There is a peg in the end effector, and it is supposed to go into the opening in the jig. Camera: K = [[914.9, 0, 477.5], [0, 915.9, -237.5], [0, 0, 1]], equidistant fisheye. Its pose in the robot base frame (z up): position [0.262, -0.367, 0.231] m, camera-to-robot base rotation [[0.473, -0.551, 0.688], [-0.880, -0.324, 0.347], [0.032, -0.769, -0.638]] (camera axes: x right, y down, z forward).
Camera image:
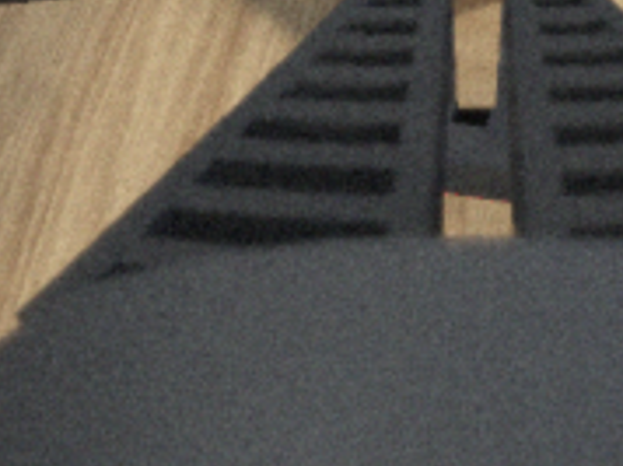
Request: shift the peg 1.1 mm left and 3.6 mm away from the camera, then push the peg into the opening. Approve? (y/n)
No. That move goes the wrong way. Tilt the peg's back end 3 degrees toward the camera, pivoting on its tip. Turn it 9 degrees clockwise, as seen from its back end. Shift the peg 1.1 mm left and 3.6 mm toward the camera. Then guide it straight in.
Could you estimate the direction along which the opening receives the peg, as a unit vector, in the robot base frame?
[0.20, 0.07, -0.98]
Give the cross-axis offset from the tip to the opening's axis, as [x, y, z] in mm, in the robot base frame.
[-3.6, -0.8, -0.8]
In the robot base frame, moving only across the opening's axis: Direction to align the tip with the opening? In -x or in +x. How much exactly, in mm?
-x, 3.6 mm
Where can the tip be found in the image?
[476, 90]
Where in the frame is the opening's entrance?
[472, 108]
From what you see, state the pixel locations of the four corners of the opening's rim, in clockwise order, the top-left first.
[456, 88], [493, 93], [487, 128], [450, 122]
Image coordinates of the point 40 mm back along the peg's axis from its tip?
[477, 16]
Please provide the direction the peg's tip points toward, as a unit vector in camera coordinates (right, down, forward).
[-0.01, 0.66, 0.75]
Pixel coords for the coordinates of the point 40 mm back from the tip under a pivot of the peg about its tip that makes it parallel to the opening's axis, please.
[475, 27]
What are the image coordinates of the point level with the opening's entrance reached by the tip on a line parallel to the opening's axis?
[476, 93]
